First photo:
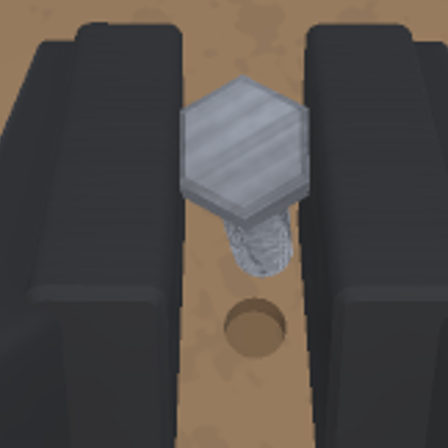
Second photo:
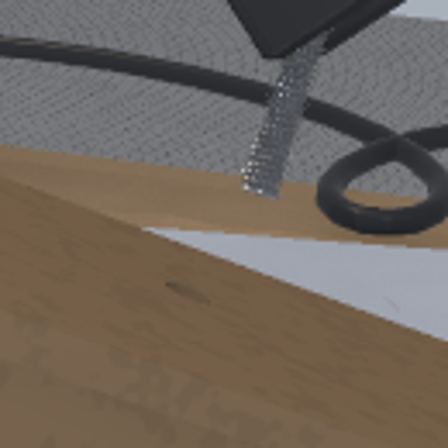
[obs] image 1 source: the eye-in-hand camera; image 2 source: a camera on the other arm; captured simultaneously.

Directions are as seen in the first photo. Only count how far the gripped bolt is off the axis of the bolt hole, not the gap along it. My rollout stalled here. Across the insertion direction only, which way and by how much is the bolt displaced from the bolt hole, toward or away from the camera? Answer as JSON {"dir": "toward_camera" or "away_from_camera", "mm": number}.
{"dir": "away_from_camera", "mm": 3}

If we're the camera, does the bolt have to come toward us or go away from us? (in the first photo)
toward us

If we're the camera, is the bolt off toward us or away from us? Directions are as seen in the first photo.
away from us

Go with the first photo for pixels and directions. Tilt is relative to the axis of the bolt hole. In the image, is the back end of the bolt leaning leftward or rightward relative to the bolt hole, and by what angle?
Leftward, 3°

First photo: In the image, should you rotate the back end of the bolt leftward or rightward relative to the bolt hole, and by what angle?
Rightward, 3°

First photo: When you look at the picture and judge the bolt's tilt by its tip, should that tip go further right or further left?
The tip should go further left.

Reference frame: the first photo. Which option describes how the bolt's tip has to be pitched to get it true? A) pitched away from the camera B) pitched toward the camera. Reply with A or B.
B
